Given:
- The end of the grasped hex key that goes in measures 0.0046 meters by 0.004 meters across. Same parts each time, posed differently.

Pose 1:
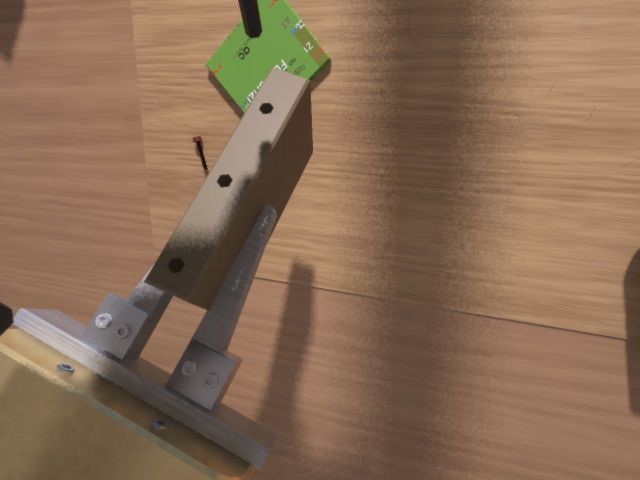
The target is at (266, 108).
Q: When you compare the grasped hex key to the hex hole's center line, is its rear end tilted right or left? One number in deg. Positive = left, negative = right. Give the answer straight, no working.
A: -1
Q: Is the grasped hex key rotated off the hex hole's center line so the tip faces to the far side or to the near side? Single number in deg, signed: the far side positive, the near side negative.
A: -1
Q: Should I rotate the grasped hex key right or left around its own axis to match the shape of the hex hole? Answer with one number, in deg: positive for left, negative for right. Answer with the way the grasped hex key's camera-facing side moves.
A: 4
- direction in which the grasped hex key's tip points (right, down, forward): [0.00, 0.33, 0.94]

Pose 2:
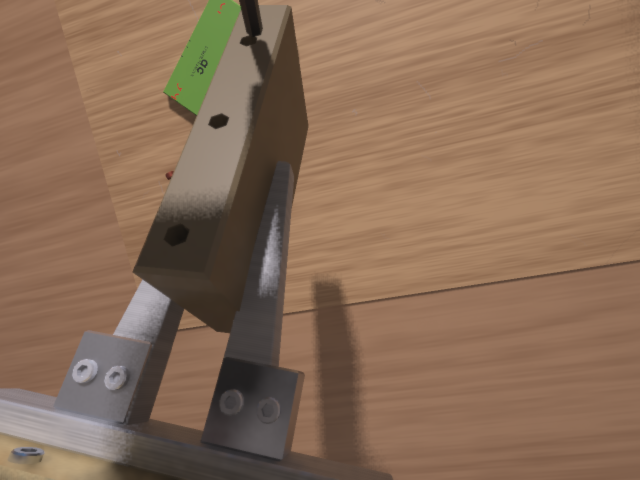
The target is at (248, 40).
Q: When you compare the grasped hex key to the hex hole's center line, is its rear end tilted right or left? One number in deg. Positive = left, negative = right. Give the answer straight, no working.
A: -2
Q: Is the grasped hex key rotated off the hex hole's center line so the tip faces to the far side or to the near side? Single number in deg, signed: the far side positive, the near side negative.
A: 11
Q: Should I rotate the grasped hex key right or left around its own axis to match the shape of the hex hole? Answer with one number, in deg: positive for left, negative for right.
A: -2
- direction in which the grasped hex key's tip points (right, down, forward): [0.00, 0.31, 0.95]

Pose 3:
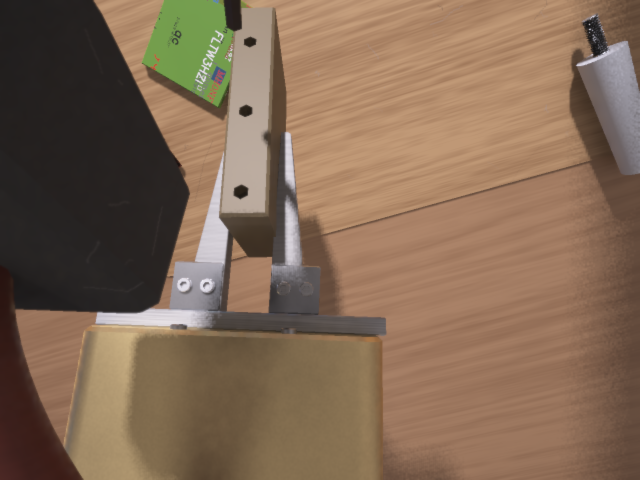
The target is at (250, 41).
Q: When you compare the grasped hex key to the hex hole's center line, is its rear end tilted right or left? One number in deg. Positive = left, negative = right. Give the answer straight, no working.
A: -8
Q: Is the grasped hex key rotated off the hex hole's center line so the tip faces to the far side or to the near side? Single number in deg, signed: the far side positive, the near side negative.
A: 6
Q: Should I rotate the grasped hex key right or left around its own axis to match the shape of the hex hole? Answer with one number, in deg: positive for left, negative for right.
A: 0
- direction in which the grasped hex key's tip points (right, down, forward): [-0.16, 0.25, 0.95]

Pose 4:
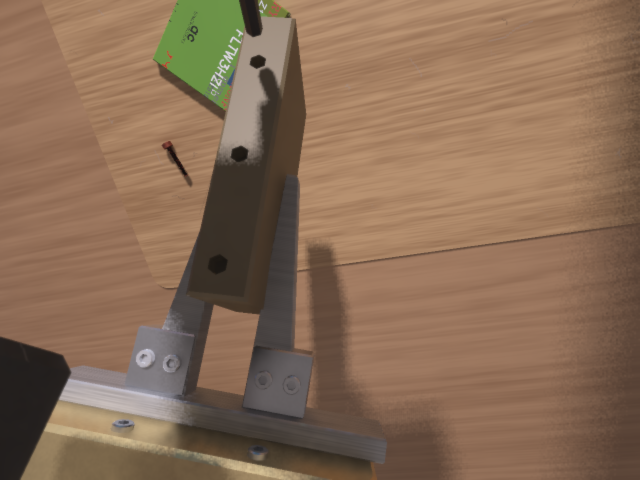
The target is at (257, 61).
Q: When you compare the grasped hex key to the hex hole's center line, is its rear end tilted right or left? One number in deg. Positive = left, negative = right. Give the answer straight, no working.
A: -2
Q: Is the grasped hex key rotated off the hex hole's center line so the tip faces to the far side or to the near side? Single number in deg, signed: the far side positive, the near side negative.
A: -1
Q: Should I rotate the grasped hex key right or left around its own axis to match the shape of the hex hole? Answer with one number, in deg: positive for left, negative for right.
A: -3
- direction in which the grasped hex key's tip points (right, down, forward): [0.00, 0.31, 0.95]
